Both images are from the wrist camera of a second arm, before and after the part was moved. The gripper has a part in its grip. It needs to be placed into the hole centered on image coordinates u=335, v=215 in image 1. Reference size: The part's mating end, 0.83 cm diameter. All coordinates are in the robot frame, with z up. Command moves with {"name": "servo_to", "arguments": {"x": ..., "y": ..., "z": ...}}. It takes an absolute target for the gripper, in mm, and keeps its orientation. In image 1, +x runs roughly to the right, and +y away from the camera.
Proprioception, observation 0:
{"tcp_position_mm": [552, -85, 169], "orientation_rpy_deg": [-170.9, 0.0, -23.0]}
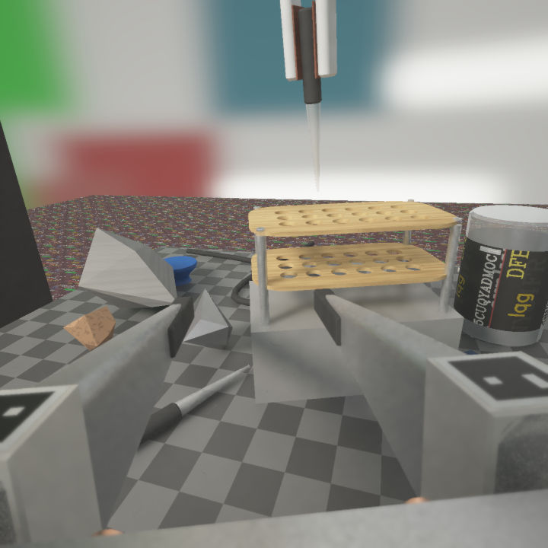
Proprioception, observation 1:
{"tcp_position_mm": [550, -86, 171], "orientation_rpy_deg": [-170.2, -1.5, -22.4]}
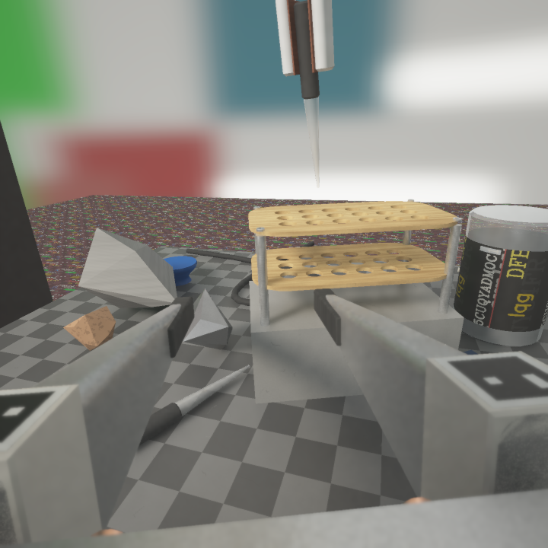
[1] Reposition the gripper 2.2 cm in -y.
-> {"name": "servo_to", "arguments": {"x": 550, "y": -108, "z": 171}}
